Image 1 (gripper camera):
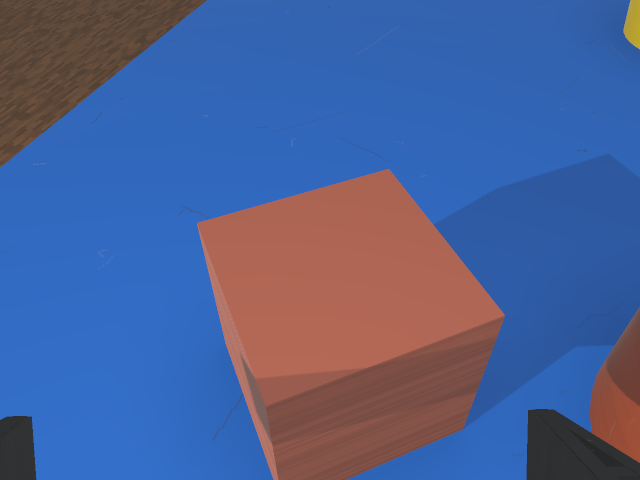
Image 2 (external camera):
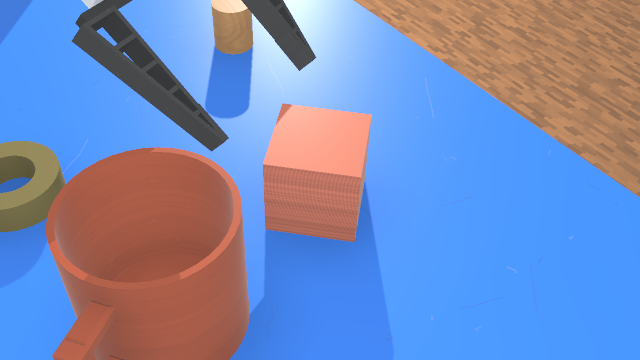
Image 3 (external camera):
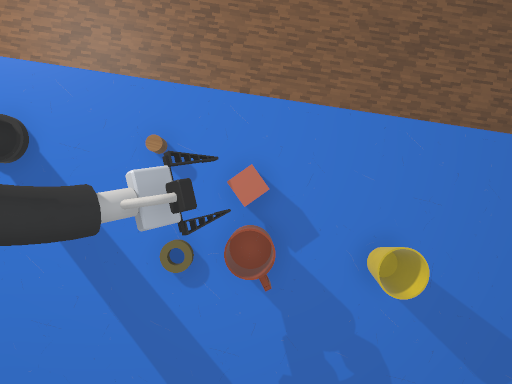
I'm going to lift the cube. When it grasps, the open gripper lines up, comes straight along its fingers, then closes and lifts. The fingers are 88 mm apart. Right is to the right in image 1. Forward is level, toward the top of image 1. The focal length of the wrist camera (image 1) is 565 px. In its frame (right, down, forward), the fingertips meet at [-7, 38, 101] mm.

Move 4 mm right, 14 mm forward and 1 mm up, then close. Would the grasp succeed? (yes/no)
no

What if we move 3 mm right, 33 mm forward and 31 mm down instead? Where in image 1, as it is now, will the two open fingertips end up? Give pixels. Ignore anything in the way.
[137, 381] and [476, 377]

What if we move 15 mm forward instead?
[62, 380] and [506, 374]
